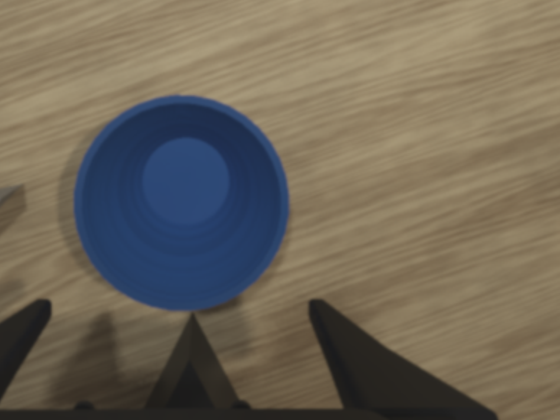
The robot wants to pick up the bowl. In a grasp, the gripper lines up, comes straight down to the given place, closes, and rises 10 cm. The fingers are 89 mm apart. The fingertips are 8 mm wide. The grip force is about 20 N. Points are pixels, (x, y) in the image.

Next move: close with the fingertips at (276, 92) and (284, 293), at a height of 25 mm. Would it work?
No.
